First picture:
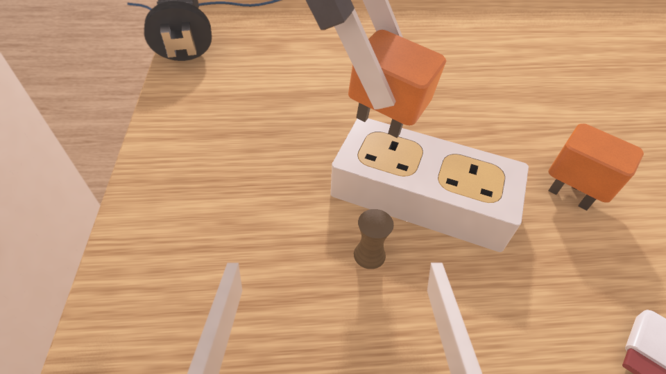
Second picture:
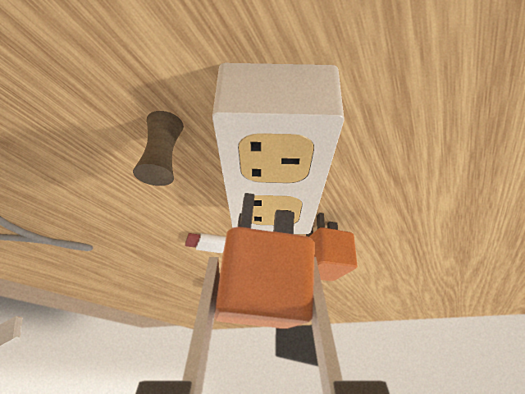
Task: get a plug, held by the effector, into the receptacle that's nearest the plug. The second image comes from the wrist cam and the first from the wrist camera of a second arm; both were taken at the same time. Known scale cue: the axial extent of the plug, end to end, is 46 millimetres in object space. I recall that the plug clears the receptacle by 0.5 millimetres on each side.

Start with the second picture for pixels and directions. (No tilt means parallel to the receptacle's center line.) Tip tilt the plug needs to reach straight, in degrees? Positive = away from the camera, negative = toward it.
+5°
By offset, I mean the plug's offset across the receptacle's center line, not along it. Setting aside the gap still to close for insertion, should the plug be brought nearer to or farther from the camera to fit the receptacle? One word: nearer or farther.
farther
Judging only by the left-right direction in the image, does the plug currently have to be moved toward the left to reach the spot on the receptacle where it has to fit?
No
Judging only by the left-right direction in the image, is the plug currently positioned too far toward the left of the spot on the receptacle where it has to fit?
Yes
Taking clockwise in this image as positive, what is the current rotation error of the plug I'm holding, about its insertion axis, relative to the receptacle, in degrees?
+9°
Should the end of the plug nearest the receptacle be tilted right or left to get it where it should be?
left
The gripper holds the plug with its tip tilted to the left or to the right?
The tip is tilted to the right.
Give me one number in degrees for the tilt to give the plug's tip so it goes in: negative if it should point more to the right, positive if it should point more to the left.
+4°
